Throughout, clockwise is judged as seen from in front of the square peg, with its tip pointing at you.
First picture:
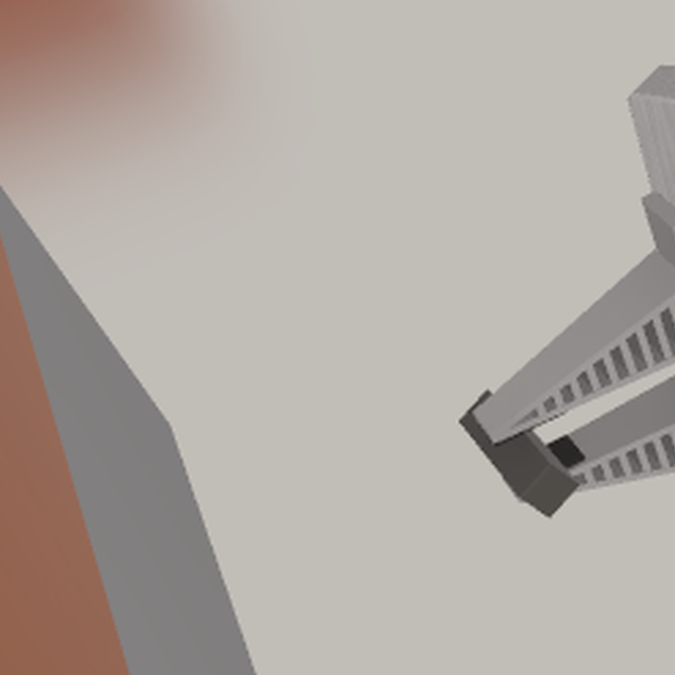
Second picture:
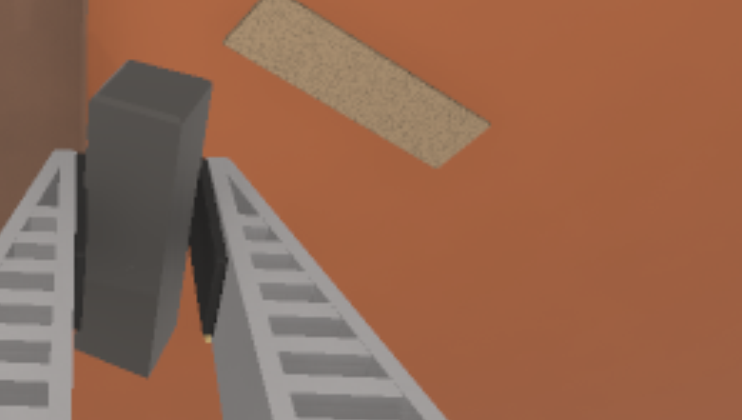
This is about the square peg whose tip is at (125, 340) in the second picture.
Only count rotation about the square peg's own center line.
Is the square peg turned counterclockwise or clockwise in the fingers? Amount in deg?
25 deg counterclockwise
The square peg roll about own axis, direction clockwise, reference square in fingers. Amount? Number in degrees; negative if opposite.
-25
